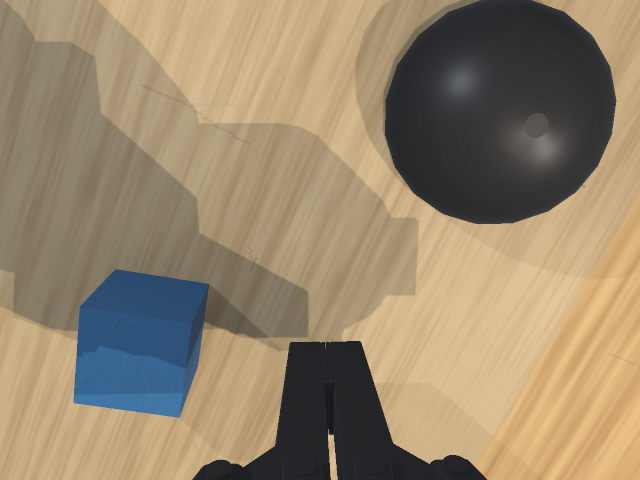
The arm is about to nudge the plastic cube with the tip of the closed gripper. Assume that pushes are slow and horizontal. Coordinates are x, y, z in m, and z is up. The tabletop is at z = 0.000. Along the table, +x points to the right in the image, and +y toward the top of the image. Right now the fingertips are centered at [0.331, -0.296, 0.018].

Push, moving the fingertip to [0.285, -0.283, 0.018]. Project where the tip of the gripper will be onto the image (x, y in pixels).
[154, 325]

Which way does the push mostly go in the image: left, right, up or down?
left

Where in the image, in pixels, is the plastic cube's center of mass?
[145, 339]

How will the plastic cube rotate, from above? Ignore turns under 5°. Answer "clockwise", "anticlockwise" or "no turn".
anticlockwise

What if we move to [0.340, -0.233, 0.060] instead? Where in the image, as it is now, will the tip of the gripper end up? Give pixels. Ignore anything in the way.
[388, 161]

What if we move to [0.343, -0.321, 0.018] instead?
[364, 440]
